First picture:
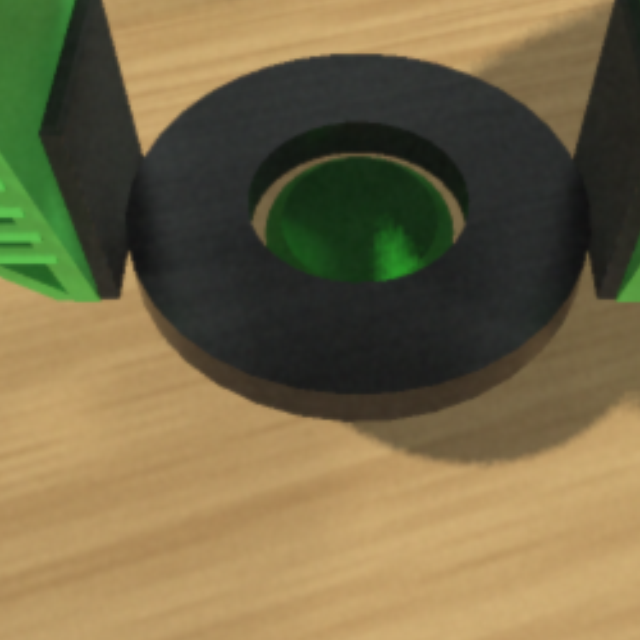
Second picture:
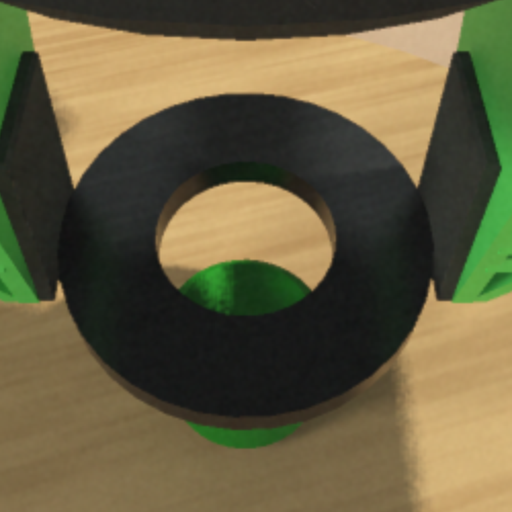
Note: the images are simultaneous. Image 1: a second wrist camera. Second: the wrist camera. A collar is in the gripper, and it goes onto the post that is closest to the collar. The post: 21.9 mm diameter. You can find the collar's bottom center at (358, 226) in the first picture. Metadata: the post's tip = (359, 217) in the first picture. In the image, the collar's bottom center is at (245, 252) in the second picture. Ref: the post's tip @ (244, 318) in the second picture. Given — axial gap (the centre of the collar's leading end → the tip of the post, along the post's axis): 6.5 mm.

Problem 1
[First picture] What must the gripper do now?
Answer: Swing the collar's top 6 degrees toward the camera, pivoting on its bottom. Move the collar 6.1 mm away from the camera. Then push it straight on.
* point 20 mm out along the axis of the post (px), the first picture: (359, 96)
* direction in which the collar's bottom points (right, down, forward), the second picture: [0.00, 0.55, 0.83]
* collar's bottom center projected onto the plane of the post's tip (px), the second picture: (245, 280)
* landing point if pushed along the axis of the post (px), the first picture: (358, 261)
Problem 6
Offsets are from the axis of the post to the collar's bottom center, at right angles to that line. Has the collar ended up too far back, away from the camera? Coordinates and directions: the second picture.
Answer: Yes
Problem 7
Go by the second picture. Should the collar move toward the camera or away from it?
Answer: toward
